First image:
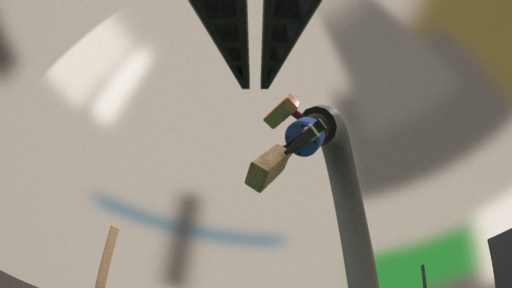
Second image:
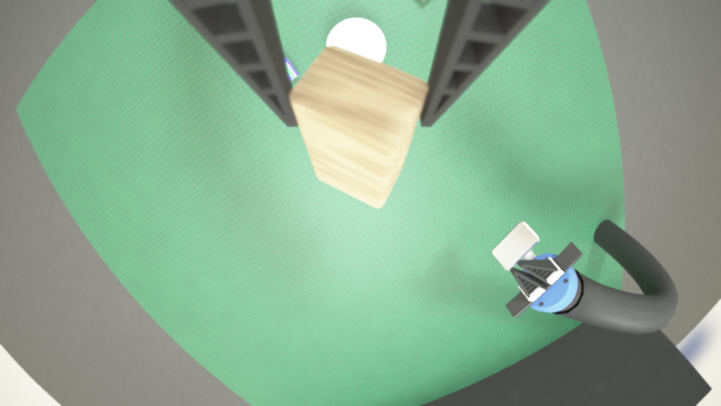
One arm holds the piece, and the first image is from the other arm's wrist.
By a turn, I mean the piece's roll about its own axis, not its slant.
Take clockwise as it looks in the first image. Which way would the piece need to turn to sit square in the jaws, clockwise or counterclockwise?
Clockwise

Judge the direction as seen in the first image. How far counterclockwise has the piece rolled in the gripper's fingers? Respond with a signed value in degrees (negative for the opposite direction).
27.4

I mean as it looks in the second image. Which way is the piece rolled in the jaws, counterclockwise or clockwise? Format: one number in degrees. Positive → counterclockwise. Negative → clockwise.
-27.4

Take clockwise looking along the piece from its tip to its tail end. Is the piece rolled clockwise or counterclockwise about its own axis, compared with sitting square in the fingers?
Counterclockwise
